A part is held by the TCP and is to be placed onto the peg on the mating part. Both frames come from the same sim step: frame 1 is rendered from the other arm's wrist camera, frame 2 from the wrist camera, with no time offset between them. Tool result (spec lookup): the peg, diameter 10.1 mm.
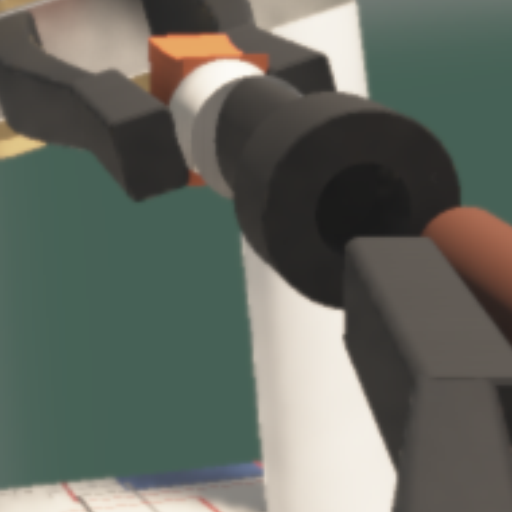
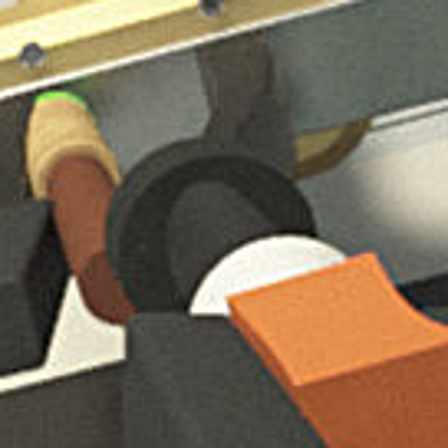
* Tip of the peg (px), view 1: (461, 253)
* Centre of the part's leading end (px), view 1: (363, 212)
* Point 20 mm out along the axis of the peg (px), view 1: (400, 210)
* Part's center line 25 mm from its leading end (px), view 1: (295, 166)
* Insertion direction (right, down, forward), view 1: [0.15, 0.26, -0.95]
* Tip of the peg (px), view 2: (121, 285)
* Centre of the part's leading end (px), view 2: (198, 230)
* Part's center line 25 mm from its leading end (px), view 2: (240, 280)
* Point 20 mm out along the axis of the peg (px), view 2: (140, 329)
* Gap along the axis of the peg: 2 mm
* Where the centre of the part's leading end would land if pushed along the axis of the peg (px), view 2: (195, 226)
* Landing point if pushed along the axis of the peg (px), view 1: (370, 217)
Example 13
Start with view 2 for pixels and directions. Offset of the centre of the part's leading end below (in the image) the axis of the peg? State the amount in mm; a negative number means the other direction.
-7
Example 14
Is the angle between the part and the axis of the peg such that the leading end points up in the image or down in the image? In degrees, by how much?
0.1 degrees down
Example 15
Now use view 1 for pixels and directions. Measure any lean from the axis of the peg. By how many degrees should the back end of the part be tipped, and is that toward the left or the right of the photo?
1.8°, toward the right.
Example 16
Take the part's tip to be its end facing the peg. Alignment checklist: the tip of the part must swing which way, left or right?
left
